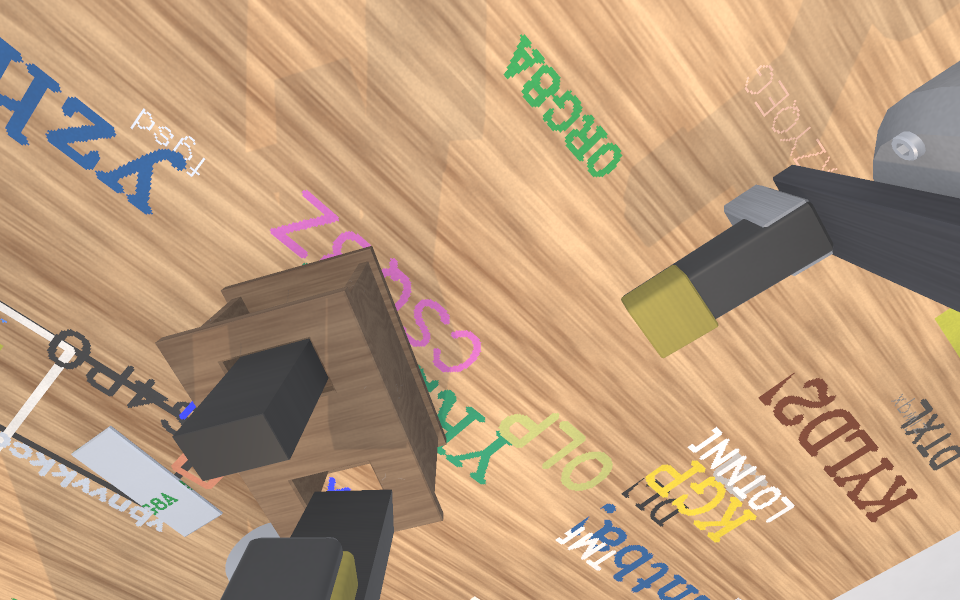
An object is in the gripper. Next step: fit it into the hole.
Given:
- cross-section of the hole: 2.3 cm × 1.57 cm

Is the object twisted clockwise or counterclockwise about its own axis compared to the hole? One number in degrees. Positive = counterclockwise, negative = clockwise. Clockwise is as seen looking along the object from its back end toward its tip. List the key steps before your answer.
Across its tip, its midline runs from (316,512) to (393,510)
Matched to the hole, that would run from (318,522) to (391,501)
So it's rolled about 16° clockwise
=> -16
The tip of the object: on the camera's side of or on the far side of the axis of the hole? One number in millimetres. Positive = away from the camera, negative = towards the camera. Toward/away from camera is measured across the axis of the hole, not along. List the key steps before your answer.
Tip at (354,511), hole at (340,492)
Gap along the axis ≈ 13.0 mm
Pushed straight in, it lands at (364,473)
Its miss has a component of 23.3 px towards the camera
Scale that way ≈ 2.69 px/mm
Offset = 23.3 / 2.69 = 8.7 mm
=> -8.7
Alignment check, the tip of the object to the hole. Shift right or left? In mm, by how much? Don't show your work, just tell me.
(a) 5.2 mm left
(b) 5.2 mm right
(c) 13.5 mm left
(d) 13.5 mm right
a
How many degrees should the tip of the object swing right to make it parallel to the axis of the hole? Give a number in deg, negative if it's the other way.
-4
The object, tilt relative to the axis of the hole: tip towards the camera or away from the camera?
Away
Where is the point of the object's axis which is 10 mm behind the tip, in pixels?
(345,538)
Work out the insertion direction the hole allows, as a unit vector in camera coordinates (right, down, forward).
[-0.04, -0.40, 0.92]
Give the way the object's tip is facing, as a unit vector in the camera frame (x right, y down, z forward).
[-0.04, -0.18, 0.98]
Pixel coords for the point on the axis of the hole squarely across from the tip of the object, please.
(328,531)
